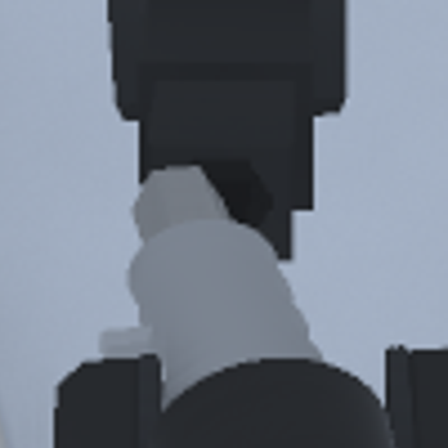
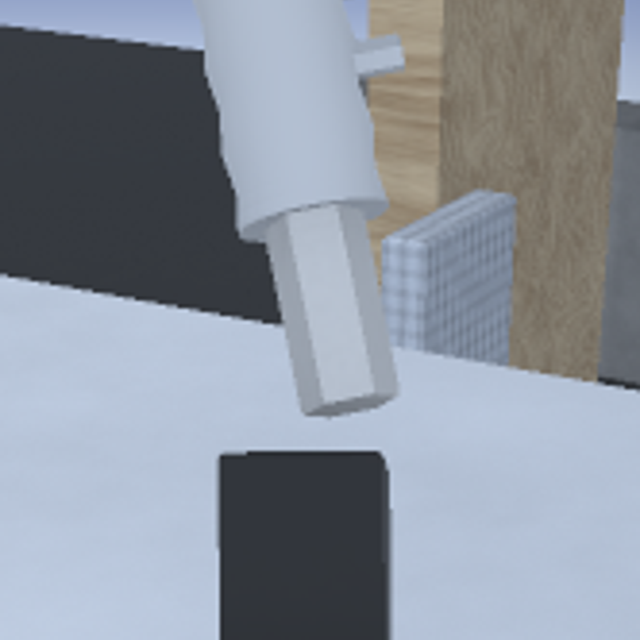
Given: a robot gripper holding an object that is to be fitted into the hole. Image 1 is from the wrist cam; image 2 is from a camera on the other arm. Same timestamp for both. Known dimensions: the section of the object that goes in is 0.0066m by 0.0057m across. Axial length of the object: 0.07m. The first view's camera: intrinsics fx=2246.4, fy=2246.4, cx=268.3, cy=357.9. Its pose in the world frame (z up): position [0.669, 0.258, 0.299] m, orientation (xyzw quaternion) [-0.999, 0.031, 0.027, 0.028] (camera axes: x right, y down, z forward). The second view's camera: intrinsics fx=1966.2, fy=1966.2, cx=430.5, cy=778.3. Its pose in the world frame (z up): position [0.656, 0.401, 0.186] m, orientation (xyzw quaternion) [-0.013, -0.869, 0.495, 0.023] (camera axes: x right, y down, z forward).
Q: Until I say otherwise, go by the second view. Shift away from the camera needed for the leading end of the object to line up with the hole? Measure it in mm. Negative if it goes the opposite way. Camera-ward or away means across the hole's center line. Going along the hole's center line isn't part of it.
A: 1.6

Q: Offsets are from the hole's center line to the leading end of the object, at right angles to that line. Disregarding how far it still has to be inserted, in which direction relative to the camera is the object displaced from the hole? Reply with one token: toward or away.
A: toward

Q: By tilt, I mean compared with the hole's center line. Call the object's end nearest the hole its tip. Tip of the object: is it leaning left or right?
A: Right.
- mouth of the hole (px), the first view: [221, 203]
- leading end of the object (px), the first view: [176, 204]
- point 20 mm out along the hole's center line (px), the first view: [213, 323]
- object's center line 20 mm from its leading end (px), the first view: [222, 322]
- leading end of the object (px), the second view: [351, 406]
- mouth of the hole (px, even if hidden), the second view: [306, 461]
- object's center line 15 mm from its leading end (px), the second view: [305, 178]
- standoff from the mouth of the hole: 3.3 mm
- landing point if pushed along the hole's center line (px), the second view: [351, 457]
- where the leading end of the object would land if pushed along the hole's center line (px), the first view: [178, 186]
